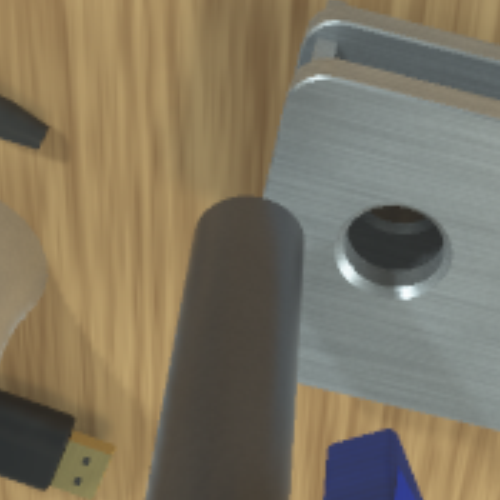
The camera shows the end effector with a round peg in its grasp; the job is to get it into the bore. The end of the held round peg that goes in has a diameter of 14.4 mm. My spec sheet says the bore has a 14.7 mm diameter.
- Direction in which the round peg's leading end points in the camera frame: [-0.02, -0.56, 0.83]
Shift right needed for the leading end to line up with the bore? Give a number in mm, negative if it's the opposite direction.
19.6
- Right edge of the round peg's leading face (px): (291, 239)
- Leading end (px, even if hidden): (250, 234)
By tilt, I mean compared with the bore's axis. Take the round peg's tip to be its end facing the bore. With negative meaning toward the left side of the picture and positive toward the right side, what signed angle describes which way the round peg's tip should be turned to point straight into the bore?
+5°
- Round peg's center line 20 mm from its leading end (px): (238, 334)
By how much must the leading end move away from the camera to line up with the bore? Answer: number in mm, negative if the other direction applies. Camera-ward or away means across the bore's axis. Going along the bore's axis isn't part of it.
8.8
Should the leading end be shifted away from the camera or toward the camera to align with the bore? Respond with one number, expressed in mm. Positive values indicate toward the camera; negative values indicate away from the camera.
-8.8
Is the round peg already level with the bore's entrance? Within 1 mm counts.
No
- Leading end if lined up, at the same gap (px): (385, 313)
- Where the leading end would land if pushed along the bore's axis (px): (266, 176)
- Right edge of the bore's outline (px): (443, 262)
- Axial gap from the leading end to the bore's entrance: 13.8 mm
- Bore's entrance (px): (393, 252)
